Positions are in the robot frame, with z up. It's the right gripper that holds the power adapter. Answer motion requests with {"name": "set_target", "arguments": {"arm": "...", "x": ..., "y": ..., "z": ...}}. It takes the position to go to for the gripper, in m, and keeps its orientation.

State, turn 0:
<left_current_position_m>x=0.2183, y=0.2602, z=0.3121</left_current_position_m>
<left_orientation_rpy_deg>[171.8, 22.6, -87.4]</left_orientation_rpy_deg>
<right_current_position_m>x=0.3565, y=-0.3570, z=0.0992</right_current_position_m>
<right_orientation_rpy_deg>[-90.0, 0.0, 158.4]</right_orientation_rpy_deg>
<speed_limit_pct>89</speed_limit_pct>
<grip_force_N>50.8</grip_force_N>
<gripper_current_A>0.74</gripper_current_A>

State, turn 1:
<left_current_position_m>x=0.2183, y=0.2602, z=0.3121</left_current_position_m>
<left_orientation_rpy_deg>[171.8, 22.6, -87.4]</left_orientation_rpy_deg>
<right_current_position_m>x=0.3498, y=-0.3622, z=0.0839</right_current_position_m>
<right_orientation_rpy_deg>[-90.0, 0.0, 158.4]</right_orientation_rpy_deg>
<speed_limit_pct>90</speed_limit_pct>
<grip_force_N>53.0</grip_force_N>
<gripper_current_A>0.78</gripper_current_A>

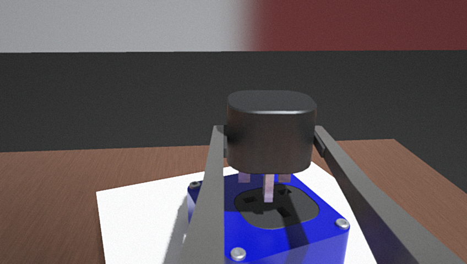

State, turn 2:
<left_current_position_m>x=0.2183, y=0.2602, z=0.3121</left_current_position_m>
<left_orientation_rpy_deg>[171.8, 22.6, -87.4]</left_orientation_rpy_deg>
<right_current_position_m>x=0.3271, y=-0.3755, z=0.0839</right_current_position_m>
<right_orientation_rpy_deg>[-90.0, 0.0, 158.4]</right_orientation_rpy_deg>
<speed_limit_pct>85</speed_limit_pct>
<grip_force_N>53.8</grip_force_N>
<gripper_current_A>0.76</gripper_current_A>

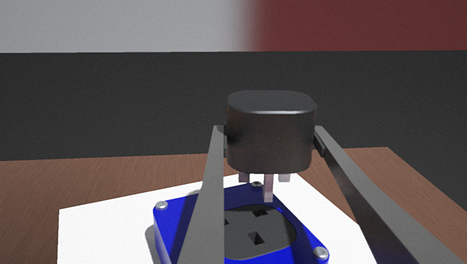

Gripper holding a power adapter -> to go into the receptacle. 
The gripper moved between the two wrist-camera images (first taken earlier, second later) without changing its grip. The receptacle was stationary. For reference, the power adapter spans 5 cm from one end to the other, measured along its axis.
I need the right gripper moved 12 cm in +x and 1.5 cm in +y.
{"name": "set_target", "arguments": {"arm": "right", "x": 0.4471, "y": -0.3605, "z": 0.0839}}
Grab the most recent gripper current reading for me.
0.76 A
